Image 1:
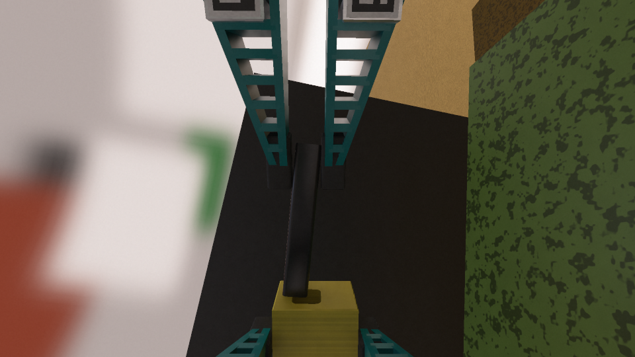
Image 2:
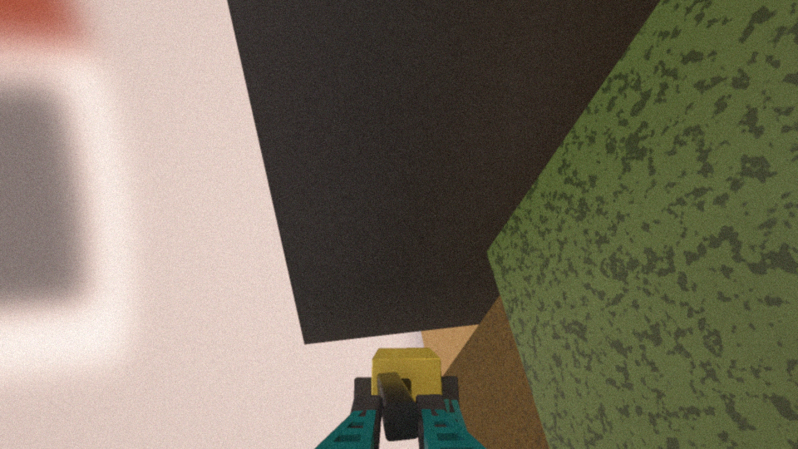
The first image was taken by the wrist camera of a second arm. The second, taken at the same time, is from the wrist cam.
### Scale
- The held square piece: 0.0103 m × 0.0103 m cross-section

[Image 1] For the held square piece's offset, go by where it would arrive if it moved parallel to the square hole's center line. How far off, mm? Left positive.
5 mm

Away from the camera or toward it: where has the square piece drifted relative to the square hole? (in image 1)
Away from it

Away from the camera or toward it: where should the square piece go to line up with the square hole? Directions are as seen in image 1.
Toward it

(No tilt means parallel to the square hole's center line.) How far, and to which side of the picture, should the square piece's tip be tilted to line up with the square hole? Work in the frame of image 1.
5° to the right

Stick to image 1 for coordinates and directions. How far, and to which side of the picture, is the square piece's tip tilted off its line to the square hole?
5° to the left

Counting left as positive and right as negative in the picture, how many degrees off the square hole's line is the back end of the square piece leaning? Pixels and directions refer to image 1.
-5°
